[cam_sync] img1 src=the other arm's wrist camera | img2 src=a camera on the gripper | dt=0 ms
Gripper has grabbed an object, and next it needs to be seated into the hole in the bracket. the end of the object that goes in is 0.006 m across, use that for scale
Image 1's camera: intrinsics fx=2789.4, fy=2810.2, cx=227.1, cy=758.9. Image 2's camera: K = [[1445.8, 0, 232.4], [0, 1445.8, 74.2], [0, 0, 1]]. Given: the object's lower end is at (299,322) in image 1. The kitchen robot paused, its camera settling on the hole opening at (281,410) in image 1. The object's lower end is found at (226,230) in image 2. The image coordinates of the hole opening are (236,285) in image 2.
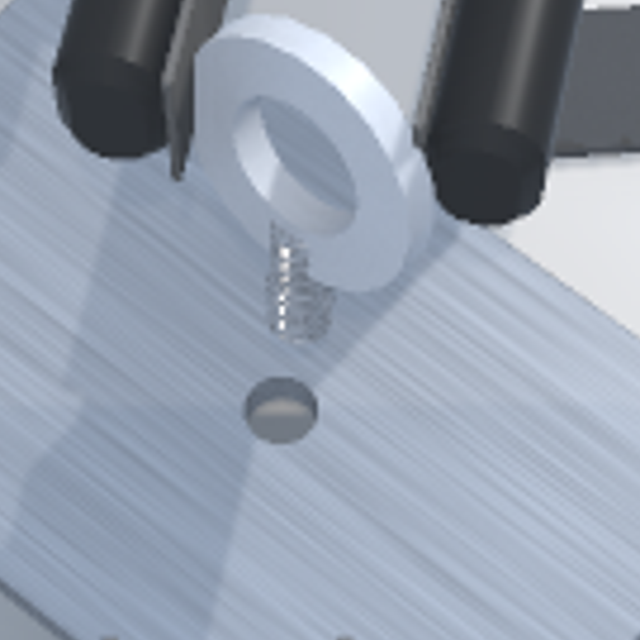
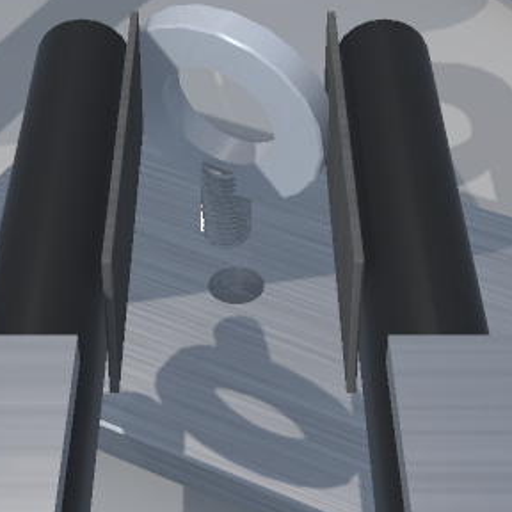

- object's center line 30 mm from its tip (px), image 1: (312,81)
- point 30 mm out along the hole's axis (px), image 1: (273,252)
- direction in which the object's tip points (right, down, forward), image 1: [-0.01, 0.52, 0.86]
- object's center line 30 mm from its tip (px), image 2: (224,49)
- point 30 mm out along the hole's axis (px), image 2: (236,84)
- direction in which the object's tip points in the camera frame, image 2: [0.00, 0.70, 0.71]
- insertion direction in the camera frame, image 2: [0.00, 0.84, 0.54]
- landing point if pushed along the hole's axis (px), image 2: (226,303)
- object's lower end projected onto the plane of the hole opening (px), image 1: (300,380)
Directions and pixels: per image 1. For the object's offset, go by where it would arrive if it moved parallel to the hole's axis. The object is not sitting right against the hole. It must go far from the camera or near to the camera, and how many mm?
Near to the camera, by 3 mm.
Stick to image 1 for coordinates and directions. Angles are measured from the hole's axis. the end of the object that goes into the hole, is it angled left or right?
left
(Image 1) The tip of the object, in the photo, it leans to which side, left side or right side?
left
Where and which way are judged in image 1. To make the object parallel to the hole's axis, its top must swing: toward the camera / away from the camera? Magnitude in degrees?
toward, 12.3 degrees
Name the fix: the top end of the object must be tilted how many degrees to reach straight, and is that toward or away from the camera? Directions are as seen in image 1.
12.3 degrees toward the camera
